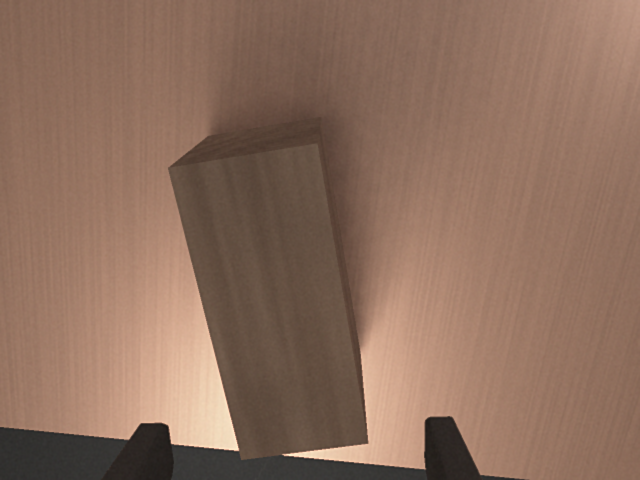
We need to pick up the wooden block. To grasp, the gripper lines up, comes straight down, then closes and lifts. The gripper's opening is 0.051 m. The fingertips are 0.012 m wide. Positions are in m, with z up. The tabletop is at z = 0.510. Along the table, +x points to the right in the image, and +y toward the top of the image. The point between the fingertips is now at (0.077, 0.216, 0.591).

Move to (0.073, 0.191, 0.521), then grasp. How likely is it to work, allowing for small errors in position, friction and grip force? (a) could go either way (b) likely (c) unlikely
b
